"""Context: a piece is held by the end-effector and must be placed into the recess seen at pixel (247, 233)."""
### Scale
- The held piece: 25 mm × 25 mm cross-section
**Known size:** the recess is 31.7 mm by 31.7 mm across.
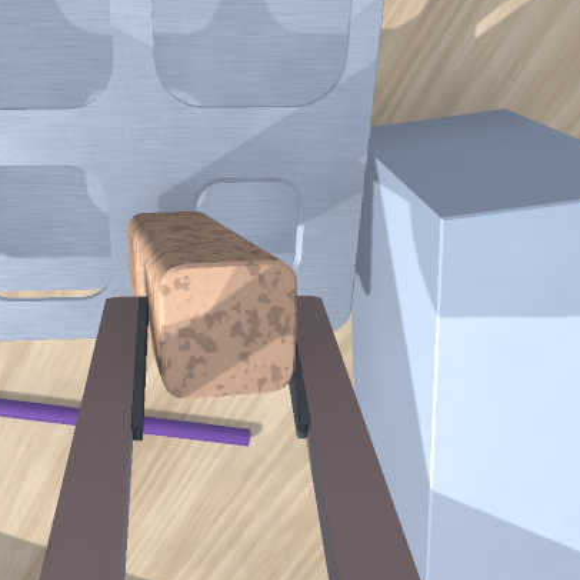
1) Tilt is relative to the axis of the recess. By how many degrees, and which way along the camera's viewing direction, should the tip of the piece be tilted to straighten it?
11° toward the camera
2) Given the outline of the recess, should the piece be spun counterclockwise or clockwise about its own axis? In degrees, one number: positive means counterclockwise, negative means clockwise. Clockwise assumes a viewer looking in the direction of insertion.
1
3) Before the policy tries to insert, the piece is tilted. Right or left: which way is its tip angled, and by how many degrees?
Left, 10 degrees
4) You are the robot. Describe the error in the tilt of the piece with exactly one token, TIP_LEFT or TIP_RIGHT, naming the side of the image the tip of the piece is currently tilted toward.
TIP_LEFT
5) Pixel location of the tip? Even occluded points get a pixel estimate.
(170, 253)
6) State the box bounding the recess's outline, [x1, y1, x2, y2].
[196, 182, 300, 280]
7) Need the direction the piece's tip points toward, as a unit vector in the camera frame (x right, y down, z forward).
[-0.19, -0.25, 0.95]
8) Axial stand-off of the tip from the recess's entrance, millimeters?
9.2 mm
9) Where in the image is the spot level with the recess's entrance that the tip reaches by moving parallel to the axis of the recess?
(170, 242)
